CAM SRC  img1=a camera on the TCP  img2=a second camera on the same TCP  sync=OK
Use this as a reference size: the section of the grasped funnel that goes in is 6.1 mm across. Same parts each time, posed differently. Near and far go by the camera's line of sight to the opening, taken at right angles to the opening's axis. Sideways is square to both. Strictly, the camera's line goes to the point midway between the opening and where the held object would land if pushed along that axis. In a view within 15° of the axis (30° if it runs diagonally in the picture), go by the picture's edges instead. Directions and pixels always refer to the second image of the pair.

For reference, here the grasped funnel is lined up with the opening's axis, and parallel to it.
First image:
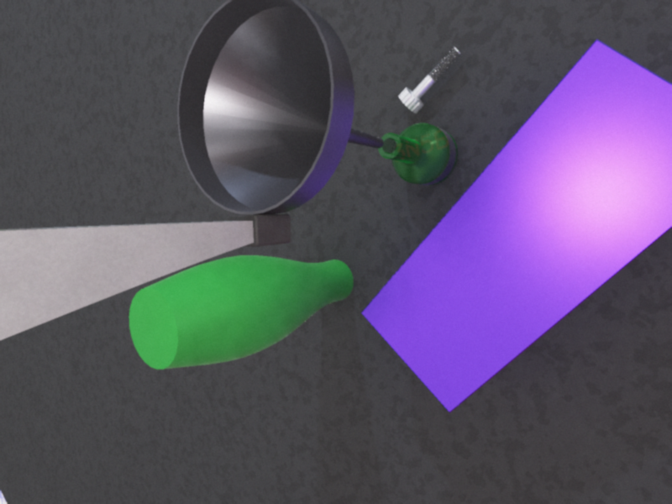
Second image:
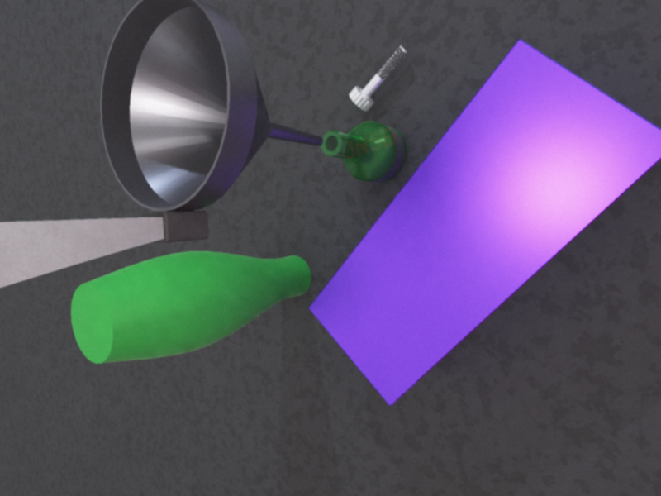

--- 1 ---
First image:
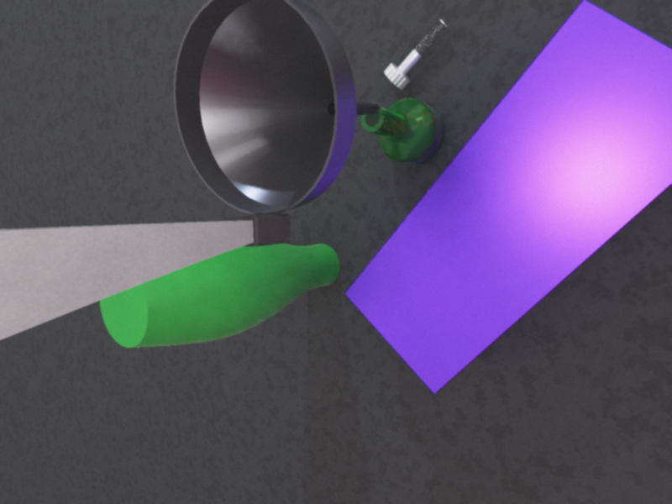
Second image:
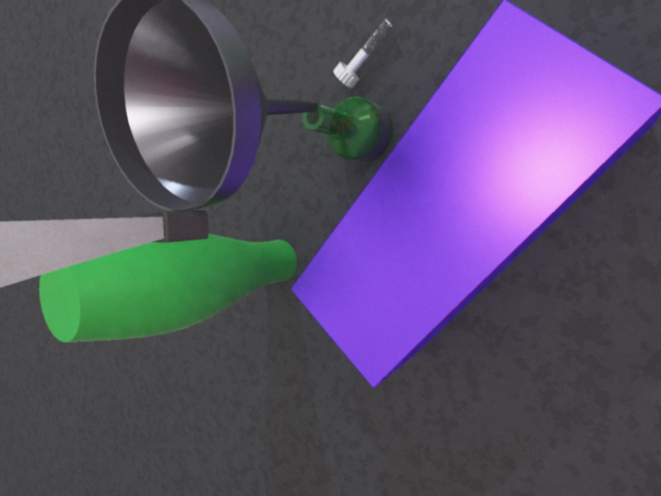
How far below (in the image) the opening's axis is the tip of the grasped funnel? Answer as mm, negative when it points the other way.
-4.4
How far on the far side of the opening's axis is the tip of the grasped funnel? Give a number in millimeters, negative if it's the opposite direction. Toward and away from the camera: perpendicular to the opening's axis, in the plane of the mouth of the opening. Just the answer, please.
-0.9

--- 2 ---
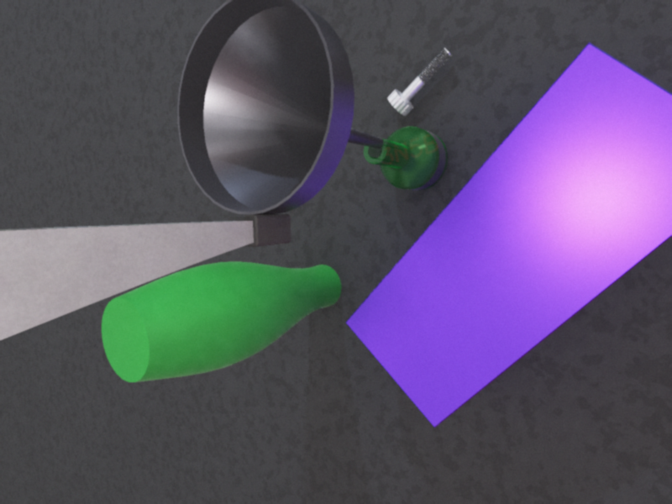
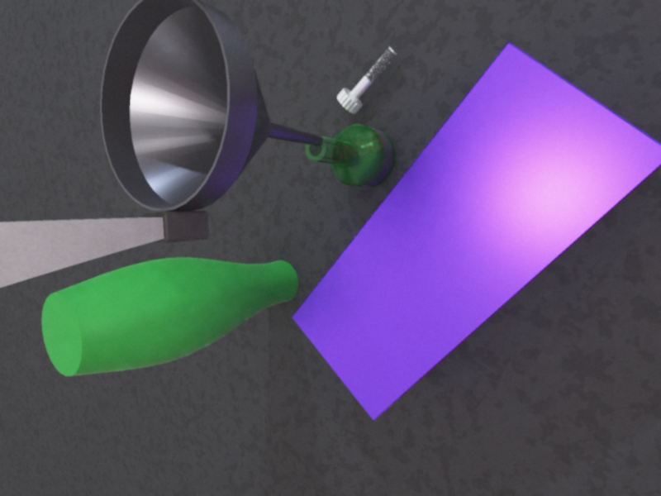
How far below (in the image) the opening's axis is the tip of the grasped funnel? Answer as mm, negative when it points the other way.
-3.6
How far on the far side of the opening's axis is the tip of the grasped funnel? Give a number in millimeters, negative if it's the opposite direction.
-1.2

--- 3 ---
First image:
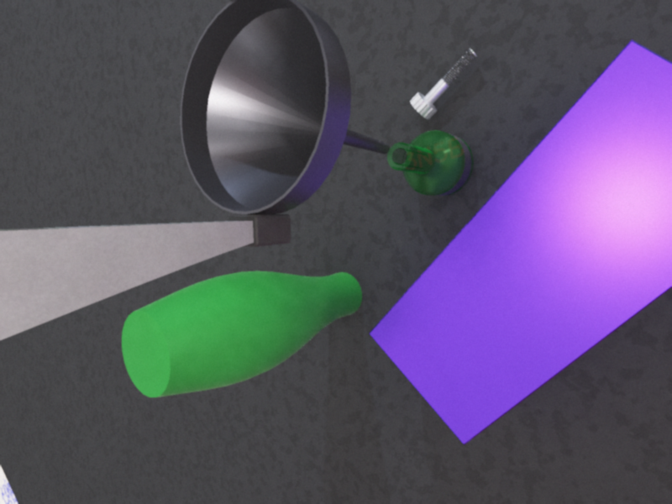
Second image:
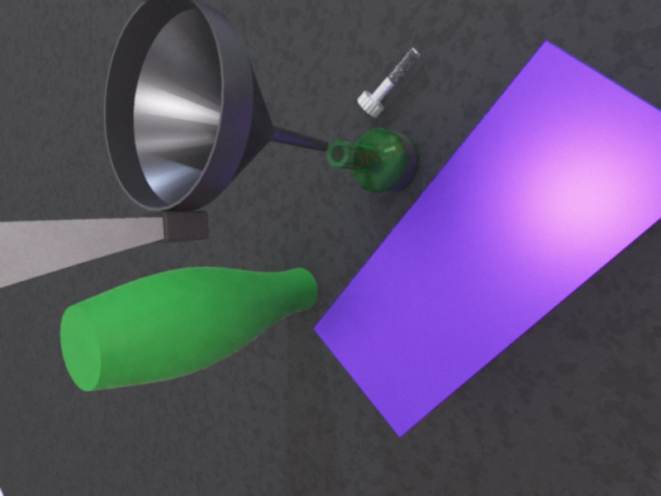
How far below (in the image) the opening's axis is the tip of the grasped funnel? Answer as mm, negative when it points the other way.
-2.3
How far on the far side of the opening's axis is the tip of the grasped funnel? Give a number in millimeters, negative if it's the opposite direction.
7.9
